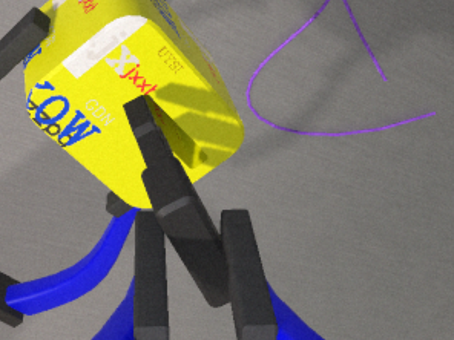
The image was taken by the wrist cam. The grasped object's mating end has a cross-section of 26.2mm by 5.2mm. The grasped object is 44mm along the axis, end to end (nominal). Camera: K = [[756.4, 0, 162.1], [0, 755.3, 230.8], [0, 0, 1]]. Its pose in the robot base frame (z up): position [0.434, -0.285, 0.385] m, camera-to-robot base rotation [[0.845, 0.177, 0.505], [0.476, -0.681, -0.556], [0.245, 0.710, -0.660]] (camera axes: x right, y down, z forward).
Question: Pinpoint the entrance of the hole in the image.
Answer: [170, 133]
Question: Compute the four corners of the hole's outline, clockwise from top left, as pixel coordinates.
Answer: [127, 107], [146, 92], [209, 157], [192, 170]
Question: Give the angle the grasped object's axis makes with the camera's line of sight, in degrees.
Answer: 35
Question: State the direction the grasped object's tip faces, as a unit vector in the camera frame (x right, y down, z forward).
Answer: [-0.23, -0.62, 0.75]
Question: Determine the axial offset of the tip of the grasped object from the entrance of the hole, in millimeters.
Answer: 11.6
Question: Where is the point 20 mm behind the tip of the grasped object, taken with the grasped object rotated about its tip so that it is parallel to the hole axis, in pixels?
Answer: [169, 190]
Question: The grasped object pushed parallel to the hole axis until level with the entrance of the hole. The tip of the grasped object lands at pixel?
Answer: [145, 111]
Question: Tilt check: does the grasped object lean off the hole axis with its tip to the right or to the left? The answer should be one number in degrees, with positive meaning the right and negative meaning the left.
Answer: -4
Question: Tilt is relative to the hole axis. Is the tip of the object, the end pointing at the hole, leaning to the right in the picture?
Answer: No
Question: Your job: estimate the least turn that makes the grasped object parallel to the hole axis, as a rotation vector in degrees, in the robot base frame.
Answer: [3, -2, 0]
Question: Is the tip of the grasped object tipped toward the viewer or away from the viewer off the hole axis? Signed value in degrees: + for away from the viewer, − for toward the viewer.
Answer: 1
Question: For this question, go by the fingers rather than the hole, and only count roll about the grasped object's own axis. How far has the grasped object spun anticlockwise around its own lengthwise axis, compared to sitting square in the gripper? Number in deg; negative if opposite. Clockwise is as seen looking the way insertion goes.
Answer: 24
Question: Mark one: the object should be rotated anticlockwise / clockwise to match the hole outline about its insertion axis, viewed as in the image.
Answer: anticlockwise
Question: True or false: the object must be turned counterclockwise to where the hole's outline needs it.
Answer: True
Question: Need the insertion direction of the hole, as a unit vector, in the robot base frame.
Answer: [0.11, -0.05, -0.99]
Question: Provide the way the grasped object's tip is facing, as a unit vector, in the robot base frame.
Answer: [0.07, -0.11, -0.99]
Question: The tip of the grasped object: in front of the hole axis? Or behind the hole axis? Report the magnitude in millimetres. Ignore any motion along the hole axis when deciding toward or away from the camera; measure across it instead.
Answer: 8.4 mm in front
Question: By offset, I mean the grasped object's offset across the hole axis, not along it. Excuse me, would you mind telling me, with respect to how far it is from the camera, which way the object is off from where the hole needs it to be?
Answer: Too near the camera
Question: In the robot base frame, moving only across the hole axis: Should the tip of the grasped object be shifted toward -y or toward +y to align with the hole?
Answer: -y
